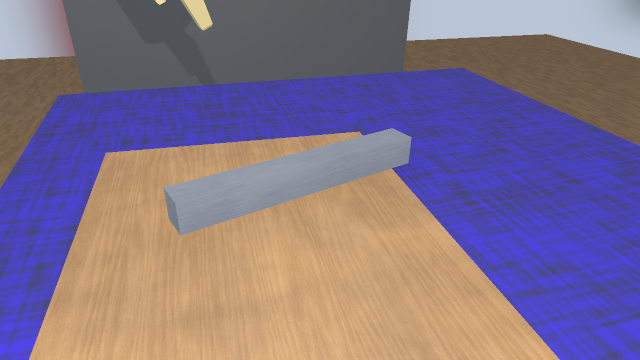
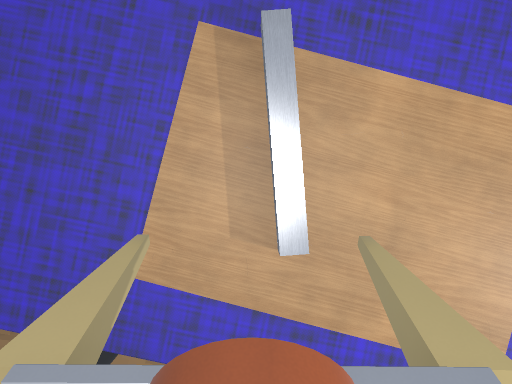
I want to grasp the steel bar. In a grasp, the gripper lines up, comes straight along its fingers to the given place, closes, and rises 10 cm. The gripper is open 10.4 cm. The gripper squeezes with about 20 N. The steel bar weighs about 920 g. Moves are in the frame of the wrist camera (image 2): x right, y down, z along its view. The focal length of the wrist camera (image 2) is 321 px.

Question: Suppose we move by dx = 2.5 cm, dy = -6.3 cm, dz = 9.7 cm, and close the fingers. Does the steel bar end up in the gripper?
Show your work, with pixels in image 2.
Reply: Open fingertips: (220, 142) and (350, 143)
Their height above the table: 3.1 cm
Way in: clear.
Between the pads: nothing. They close 0.6 cm short of it.
Answer: No.

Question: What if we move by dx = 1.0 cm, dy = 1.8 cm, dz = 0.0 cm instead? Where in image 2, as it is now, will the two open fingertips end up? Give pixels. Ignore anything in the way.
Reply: (170, 274) and (379, 276)

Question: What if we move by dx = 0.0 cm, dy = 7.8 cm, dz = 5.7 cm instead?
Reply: (177, 341) and (331, 342)

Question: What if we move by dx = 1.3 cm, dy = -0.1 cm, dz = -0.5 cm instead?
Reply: (173, 237) and (388, 239)

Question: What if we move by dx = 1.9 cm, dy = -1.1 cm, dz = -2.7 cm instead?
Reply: (173, 221) and (424, 223)
